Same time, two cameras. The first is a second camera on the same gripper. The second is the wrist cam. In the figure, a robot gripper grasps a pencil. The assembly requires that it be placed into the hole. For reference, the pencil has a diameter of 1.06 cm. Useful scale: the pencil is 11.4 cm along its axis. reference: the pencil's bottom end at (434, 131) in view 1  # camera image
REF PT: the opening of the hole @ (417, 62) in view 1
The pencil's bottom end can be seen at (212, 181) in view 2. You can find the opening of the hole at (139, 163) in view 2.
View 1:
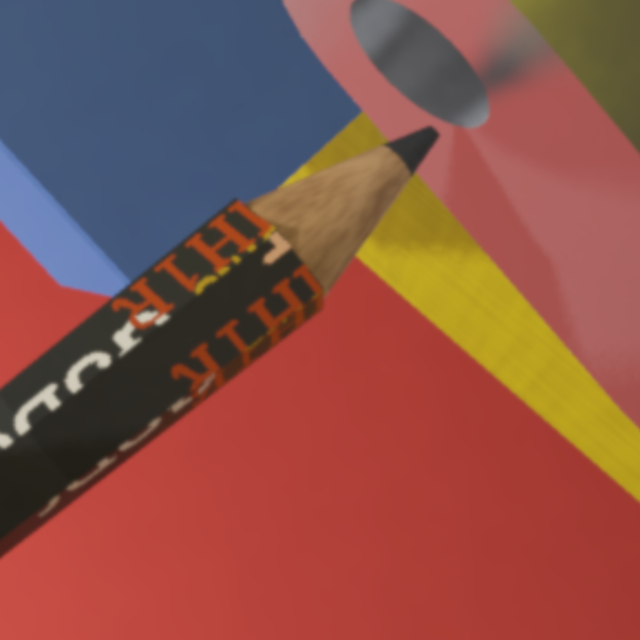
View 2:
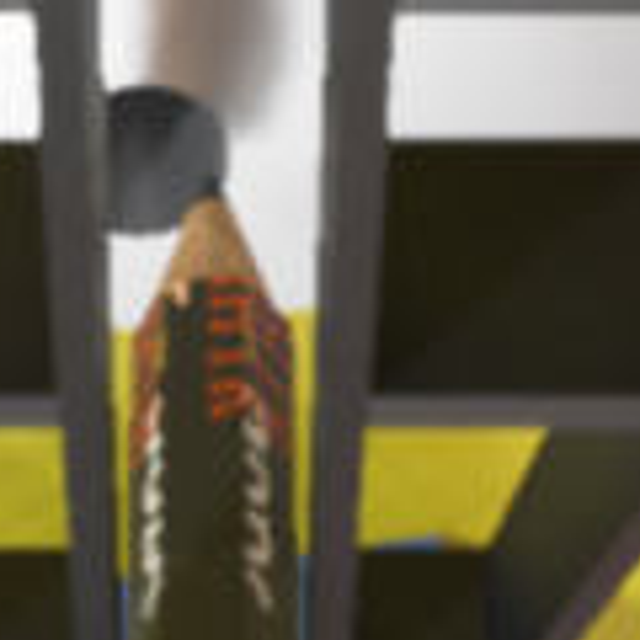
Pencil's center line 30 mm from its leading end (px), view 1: (91, 402)
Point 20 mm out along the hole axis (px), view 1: (194, 264)
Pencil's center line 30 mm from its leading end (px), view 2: (212, 539)
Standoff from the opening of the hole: 2 mm
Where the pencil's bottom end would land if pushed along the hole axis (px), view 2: (211, 163)
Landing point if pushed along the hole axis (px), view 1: (454, 113)
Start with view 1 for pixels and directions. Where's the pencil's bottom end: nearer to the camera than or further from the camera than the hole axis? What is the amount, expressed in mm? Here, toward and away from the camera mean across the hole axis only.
Further, 2 mm
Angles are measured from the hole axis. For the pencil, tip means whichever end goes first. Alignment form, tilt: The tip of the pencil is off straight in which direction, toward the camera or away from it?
The tip is off straight by 3° toward the camera.
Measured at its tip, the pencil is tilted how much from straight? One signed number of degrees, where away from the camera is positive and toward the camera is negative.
-3°
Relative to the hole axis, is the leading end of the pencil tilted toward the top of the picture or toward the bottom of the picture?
Down
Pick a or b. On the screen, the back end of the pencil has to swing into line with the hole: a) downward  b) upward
a
